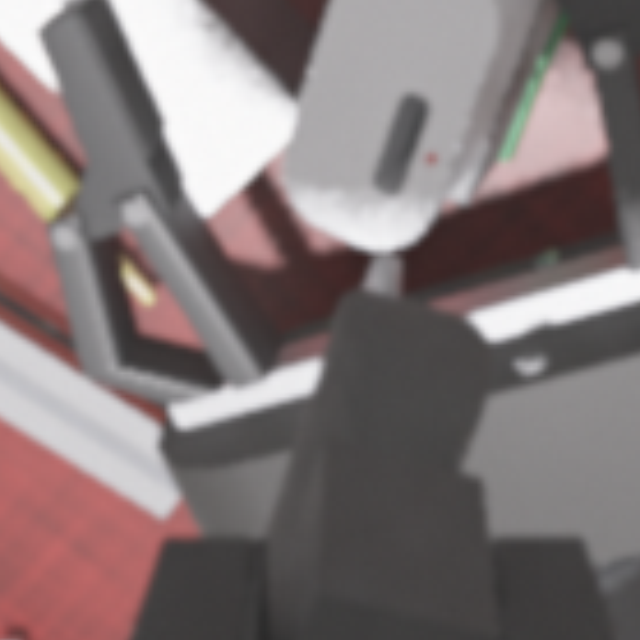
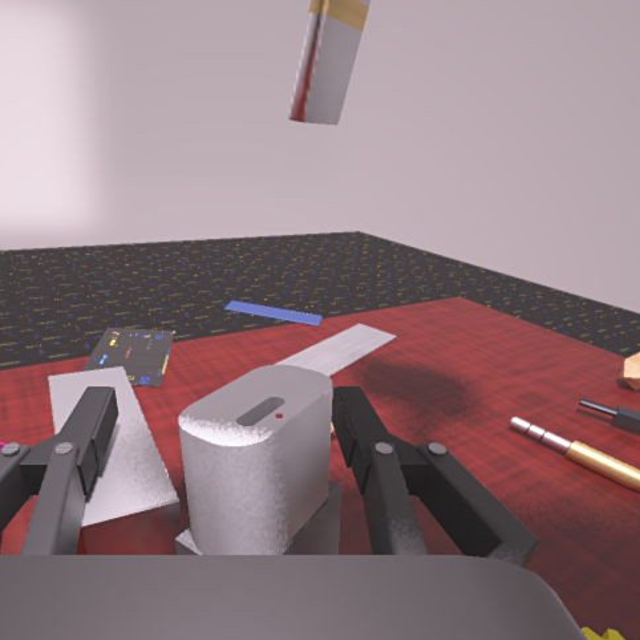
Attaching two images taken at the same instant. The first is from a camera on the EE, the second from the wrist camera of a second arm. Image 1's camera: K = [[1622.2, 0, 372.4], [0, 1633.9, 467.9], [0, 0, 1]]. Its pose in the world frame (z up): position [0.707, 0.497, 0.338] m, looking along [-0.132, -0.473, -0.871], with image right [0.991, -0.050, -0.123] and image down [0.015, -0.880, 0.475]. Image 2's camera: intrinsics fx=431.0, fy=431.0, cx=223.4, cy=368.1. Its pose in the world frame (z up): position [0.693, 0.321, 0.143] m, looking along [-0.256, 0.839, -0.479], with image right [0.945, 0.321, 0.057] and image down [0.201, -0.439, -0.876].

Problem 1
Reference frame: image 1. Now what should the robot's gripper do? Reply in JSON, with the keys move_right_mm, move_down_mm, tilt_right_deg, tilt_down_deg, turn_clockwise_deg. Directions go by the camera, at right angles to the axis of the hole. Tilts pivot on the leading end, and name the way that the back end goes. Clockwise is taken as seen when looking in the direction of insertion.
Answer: {"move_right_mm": -13.3, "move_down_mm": -3.7, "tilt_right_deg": -15, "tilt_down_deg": -6, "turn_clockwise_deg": 2}
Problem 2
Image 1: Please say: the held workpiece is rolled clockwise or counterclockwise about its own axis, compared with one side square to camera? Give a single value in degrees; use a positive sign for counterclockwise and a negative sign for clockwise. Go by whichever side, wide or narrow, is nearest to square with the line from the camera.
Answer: -16.8
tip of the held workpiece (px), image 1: (372, 306)
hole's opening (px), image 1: (400, 145)
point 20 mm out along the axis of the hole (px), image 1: (368, 177)
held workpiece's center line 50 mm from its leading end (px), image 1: (372, 522)
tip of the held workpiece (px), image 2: (313, 122)
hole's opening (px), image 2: (261, 410)
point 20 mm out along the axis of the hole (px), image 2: (259, 339)
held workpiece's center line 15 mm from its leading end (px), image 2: (337, 22)
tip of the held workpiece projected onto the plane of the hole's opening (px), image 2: (308, 424)
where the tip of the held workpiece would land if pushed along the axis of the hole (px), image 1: (478, 173)
